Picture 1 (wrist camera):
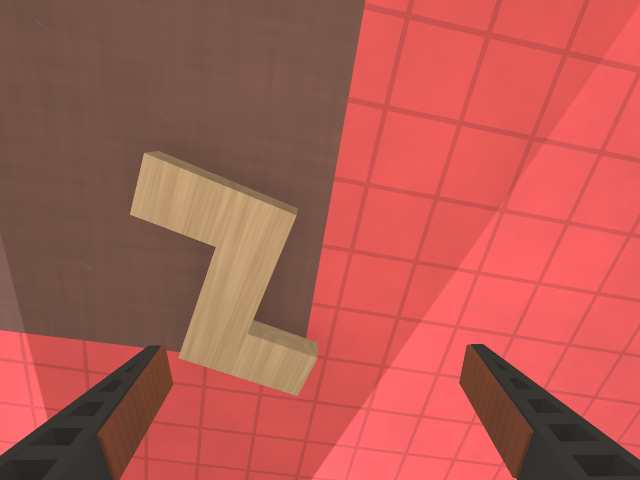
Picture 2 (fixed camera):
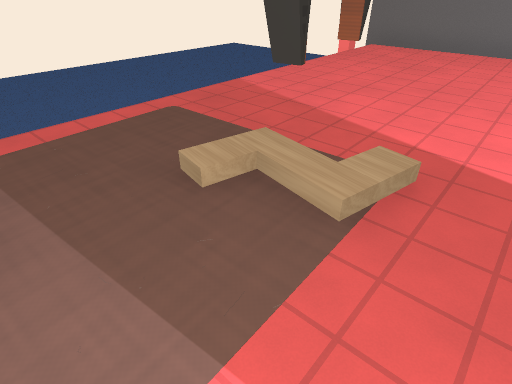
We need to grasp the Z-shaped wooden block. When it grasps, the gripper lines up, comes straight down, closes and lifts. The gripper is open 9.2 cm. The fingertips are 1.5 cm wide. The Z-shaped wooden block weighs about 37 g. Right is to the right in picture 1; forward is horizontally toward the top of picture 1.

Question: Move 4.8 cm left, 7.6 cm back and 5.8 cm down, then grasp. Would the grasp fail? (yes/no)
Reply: yes
